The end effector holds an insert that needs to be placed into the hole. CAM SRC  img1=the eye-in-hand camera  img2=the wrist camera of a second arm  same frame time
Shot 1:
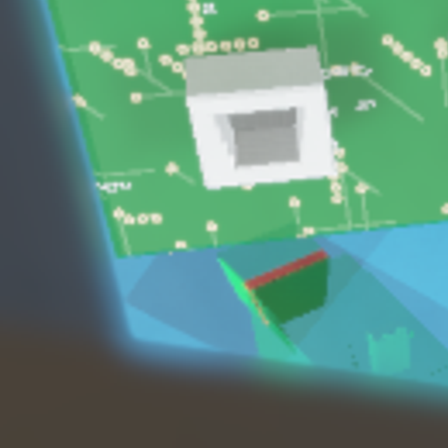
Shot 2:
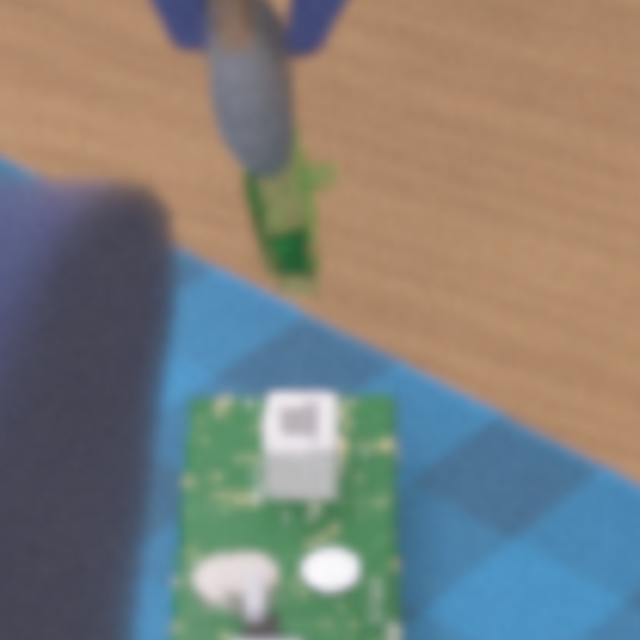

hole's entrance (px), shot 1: [264, 139]
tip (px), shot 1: [258, 258]
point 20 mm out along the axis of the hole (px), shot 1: [278, 255]
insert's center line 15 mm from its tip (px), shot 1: [355, 357]
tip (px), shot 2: [299, 274]
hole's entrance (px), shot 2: [300, 419]
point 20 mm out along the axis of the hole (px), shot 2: [295, 289]
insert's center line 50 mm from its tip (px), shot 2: [237, 20]
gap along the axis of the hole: 21.1 mm
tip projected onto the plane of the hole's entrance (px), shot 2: [304, 412]
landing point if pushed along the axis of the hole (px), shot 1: [245, 135]
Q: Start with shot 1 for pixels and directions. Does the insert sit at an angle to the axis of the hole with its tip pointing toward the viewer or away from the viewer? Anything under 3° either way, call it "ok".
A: toward
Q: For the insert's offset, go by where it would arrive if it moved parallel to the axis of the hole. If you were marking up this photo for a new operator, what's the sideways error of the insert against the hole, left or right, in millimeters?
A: Left, 1.6 mm
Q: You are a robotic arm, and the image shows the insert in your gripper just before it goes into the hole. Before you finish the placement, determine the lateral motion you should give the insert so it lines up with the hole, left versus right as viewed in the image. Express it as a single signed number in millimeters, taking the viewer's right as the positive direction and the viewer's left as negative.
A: +1.6 mm
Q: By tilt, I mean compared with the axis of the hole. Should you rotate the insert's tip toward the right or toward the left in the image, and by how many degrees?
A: Toward the right, 25.8°
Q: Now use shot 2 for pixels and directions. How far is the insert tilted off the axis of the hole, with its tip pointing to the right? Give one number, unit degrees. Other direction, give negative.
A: +6.4
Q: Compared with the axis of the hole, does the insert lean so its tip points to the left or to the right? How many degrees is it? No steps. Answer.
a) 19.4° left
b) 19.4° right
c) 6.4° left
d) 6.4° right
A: d
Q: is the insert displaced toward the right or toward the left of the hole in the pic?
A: toward the right
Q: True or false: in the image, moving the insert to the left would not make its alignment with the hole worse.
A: True
